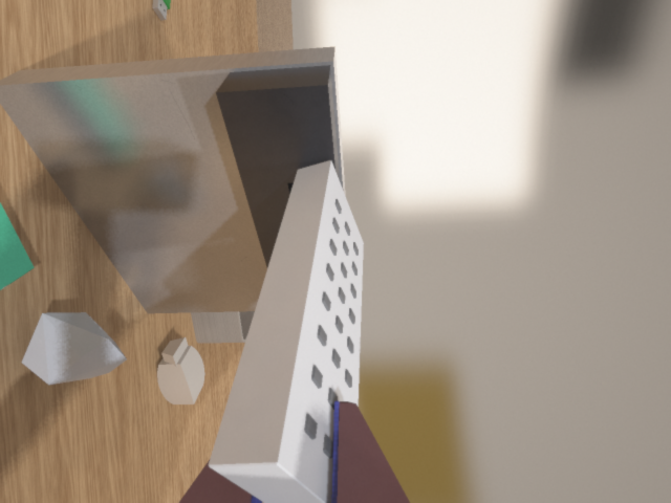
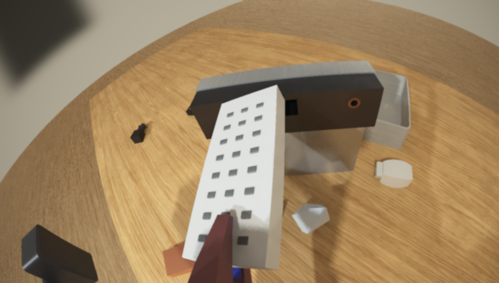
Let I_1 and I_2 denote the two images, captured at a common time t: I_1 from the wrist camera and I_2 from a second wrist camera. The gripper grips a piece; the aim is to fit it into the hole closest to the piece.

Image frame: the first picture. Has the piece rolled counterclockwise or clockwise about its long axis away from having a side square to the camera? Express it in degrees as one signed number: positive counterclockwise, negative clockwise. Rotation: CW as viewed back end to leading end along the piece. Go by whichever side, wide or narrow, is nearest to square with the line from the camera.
26
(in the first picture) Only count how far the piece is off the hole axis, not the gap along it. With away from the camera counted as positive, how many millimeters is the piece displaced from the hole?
-11.4 mm
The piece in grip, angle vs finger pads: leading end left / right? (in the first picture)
Right
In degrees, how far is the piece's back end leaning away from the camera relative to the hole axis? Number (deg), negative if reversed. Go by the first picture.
-1
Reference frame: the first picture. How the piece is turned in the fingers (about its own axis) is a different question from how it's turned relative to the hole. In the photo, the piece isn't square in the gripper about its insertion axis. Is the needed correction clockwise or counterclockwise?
Clockwise
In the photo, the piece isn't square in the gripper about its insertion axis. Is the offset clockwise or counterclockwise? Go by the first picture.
Counterclockwise
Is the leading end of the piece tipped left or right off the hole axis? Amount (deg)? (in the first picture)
3 degrees right
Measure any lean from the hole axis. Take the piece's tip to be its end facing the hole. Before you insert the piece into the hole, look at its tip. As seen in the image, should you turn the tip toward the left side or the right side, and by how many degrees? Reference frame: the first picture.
The left side, 3 degrees
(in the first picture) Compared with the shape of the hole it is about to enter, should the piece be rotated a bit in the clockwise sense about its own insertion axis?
Yes
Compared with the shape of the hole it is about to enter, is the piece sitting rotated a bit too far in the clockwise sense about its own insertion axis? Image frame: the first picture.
No
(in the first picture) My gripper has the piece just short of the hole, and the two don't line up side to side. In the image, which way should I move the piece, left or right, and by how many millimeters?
Left, 8.9 mm
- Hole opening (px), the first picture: (312, 224)
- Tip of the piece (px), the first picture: (333, 208)
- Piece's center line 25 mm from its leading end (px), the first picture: (327, 245)
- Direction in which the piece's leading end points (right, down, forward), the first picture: [0.08, -0.67, 0.74]
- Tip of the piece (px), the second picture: (252, 101)
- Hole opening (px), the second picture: (267, 109)
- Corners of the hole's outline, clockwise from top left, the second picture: (236, 105), (296, 99), (298, 114), (241, 120)
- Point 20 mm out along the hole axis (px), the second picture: (266, 128)
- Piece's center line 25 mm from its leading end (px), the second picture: (248, 126)
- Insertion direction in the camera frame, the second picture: [0.10, -0.75, 0.65]
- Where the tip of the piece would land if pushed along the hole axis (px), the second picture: (252, 100)
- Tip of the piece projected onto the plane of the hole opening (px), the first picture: (333, 207)
